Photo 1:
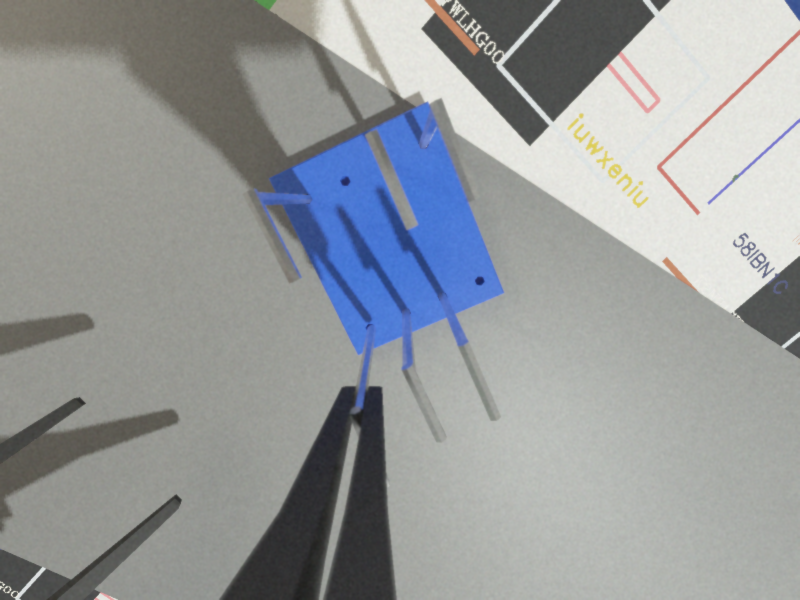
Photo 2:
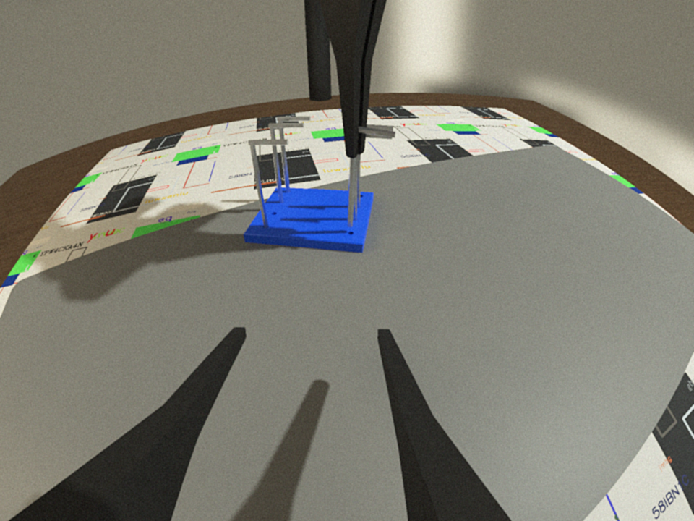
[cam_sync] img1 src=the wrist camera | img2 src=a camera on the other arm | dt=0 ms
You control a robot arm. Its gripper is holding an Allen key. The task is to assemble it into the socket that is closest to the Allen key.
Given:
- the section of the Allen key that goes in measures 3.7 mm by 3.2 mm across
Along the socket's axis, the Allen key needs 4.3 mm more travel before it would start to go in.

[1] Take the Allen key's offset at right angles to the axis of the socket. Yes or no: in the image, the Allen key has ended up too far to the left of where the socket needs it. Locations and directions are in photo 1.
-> No
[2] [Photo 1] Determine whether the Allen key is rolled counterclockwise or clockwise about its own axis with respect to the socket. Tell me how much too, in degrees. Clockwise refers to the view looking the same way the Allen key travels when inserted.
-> Hard to tell from this view: somewhere between 24 degrees clockwise and 5 degrees counterclockwise. I'd look again from closer, or from another side.
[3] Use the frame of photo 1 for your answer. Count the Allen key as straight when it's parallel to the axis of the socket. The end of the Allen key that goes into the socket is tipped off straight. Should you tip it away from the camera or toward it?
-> away
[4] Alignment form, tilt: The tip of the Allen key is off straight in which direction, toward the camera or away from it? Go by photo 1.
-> The tip is off straight by 3° toward the camera.
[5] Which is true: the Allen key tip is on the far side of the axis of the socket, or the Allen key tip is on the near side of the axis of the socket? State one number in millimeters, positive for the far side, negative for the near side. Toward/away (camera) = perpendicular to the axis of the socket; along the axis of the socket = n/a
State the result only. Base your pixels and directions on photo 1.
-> -1.4
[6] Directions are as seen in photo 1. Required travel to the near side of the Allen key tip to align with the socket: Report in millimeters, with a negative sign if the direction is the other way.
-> -1.4
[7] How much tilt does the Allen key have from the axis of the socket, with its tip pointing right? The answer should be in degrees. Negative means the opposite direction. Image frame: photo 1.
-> -1
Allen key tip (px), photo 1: [371, 328]
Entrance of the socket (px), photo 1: [370, 328]
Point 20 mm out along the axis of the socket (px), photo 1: [366, 344]
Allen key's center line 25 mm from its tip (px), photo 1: [367, 352]
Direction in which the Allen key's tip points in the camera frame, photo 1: [-0.01, -0.28, 0.96]
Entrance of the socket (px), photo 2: [350, 233]
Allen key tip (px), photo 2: [349, 226]
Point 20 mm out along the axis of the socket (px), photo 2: [350, 206]
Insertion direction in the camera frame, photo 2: [0.02, 0.77, 0.64]
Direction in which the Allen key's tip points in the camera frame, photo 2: [-0.02, 0.75, 0.66]
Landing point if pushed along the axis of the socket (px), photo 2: [349, 231]
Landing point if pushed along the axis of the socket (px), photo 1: [372, 325]
